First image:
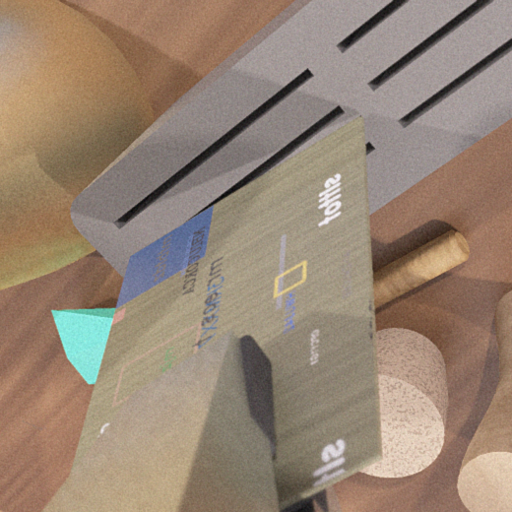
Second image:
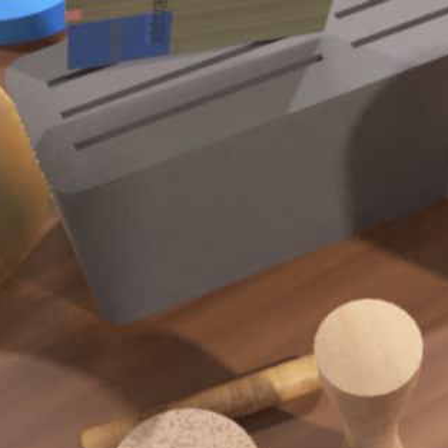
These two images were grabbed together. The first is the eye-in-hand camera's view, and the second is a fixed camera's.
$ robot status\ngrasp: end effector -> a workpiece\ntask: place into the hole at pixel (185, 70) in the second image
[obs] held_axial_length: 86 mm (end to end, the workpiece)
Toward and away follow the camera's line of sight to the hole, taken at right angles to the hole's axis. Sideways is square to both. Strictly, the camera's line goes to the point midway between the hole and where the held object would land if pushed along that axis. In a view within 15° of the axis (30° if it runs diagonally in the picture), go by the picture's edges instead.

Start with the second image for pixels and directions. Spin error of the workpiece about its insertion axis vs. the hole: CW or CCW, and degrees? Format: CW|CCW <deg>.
CW 8
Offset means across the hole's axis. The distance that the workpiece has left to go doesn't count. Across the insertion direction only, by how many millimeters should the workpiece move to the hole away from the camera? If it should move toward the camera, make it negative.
-0.7 mm
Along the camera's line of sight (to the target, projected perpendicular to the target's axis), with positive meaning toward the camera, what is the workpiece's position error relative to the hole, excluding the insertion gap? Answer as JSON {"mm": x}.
{"mm": -0.7}
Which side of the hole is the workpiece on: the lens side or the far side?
the far side
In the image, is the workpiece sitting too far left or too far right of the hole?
Right
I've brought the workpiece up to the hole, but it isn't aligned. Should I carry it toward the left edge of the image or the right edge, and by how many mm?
The left edge, 3.5 mm
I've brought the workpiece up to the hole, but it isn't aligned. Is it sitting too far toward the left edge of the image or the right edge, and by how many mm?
The right edge, 3.5 mm
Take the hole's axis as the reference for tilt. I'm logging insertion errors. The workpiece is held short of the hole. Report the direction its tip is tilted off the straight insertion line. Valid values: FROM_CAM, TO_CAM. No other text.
FROM_CAM
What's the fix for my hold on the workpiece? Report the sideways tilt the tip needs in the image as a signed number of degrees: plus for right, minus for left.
9°
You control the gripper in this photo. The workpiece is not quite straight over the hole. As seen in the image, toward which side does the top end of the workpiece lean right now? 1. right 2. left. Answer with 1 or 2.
1
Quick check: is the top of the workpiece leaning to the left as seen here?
No.
